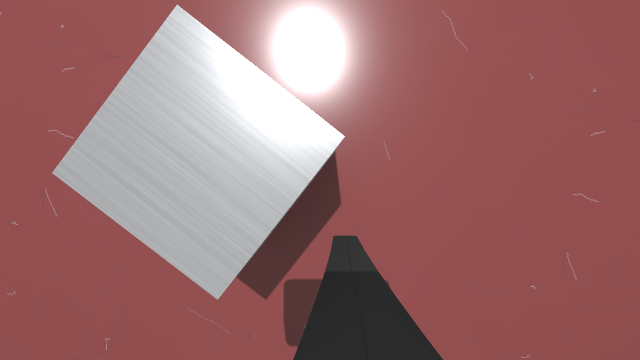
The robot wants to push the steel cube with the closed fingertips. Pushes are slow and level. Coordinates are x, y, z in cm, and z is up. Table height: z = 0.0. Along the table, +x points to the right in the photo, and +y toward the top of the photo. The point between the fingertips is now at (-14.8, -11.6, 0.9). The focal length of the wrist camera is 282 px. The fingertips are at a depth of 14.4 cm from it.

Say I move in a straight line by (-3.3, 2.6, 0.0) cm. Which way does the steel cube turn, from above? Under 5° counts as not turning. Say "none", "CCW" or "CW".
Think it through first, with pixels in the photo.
The push goes from (344, 238) to (280, 188).
In the photo, it goes mostly left.
The center of mass is at (231, 158). Projected to the push's height, it's at (246, 160).
The push's line passes through the center of mass.
Pushing left, through the center of mass, slides it with almost no turn.
Answer: none
